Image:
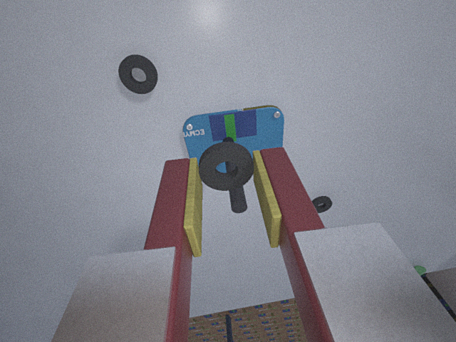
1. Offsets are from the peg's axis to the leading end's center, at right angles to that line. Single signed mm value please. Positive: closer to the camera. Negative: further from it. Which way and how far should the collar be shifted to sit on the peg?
-32.5
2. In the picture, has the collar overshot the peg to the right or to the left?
It has overshot to the left.
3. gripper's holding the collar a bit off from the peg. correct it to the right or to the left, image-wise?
to the right
